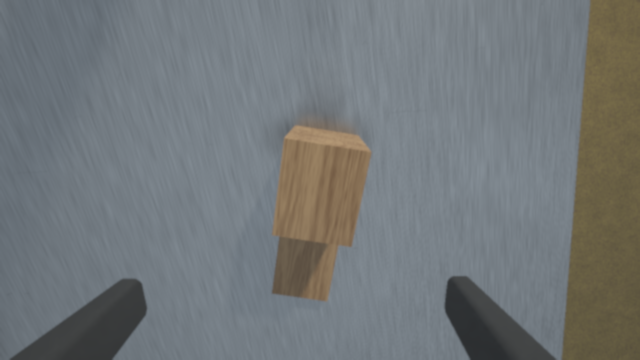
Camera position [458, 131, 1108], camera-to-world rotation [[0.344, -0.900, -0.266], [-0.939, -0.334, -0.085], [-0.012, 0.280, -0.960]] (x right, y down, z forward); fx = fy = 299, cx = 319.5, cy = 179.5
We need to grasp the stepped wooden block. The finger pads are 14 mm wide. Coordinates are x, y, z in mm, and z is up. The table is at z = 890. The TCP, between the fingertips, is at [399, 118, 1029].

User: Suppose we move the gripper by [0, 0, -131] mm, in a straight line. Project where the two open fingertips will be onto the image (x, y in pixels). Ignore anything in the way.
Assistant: [247, 179] and [375, 177]

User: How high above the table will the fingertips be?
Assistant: 8 mm

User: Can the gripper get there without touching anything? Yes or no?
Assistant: Yes
